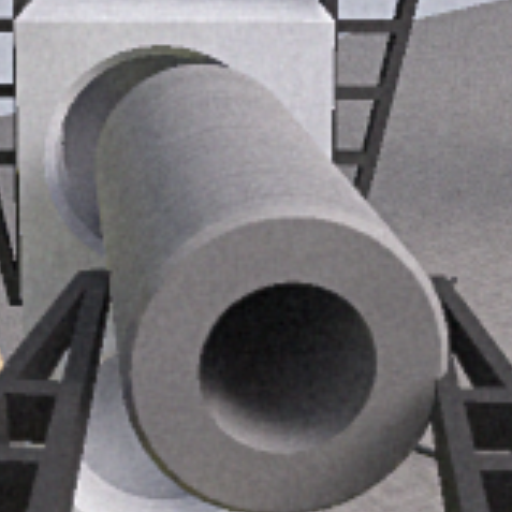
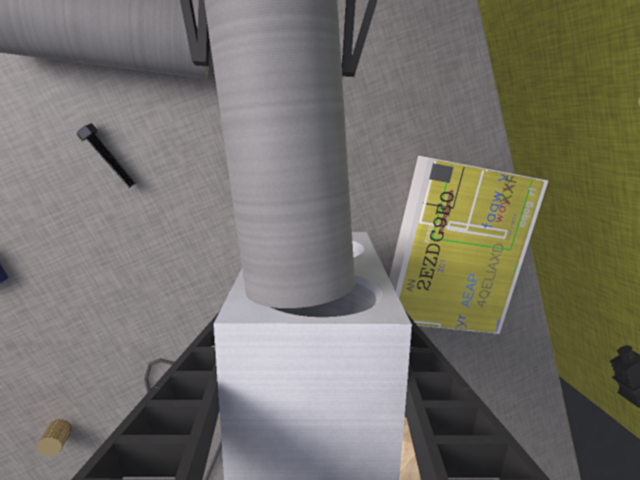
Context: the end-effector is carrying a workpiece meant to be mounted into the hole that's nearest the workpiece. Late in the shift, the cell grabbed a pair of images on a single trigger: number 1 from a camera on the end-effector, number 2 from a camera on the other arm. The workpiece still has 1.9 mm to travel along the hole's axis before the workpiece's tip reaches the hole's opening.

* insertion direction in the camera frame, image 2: [-0.01, 0.96, 0.28]
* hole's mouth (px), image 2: (320, 291)
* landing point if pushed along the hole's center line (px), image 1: (199, 164)
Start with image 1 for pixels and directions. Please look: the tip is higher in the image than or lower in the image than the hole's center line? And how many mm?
lower, 0.8 mm
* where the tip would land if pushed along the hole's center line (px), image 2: (300, 290)
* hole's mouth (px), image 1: (161, 160)
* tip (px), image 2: (300, 285)
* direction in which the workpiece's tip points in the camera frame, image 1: [-0.13, -0.22, 0.97]
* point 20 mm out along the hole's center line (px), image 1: (159, 187)
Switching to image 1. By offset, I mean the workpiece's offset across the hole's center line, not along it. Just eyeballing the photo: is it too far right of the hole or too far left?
It's too far right.
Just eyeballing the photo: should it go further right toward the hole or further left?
It should go further left.
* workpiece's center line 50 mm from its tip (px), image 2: (285, 138)
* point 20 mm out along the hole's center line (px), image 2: (321, 235)
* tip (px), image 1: (199, 166)
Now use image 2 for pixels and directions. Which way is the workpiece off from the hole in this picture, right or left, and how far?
Left, 7.0 mm
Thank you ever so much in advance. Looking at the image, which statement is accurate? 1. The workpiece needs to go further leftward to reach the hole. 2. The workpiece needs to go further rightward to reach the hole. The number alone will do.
2
